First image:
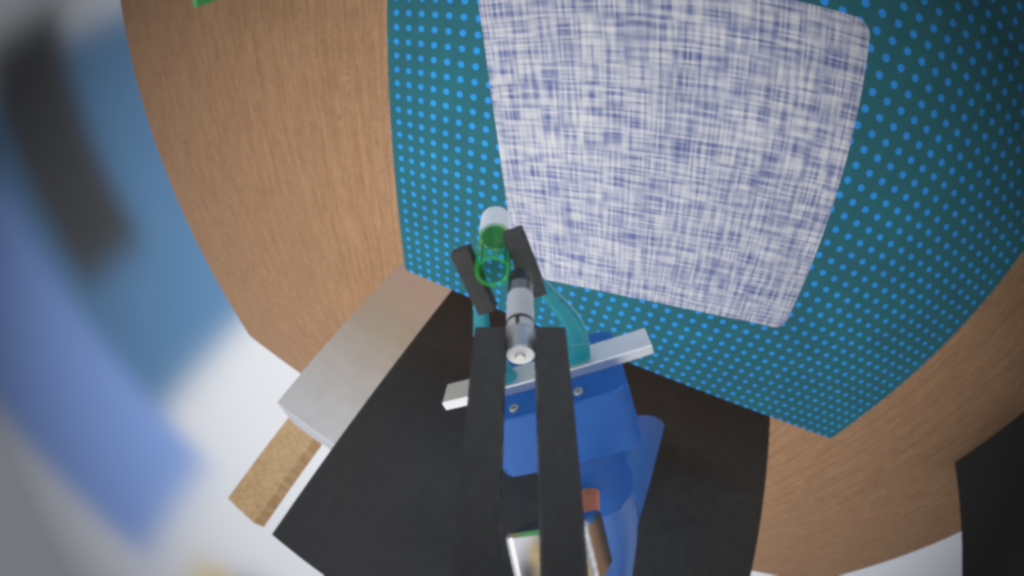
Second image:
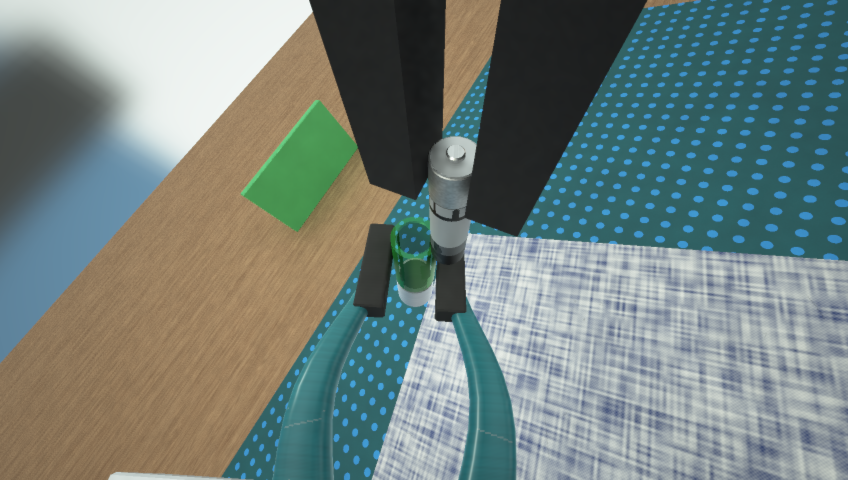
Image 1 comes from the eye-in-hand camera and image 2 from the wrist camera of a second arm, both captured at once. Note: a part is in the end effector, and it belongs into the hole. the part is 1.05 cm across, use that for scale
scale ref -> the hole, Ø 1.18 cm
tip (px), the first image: (520,276)
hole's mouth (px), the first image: (492,272)
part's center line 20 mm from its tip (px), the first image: (520,308)
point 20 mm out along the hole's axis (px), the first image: (491,299)
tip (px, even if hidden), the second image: (447,249)
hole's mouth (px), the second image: (414,237)
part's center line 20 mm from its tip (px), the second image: (450,218)
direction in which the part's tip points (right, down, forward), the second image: [0.04, 0.42, 0.91]
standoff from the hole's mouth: 2.5 mm
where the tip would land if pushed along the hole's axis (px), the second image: (446,253)
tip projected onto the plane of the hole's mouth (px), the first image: (520,273)
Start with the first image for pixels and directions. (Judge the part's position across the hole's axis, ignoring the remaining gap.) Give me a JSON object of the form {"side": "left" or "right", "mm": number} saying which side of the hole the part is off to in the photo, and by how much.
{"side": "right", "mm": 11.9}
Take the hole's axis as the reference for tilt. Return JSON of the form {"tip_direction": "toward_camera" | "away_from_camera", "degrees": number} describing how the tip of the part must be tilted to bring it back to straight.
{"tip_direction": "away_from_camera", "degrees": 4.6}
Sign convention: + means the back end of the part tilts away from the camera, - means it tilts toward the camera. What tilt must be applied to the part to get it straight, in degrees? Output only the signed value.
-4.6
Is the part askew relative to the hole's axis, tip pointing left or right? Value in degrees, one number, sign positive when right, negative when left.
1.5
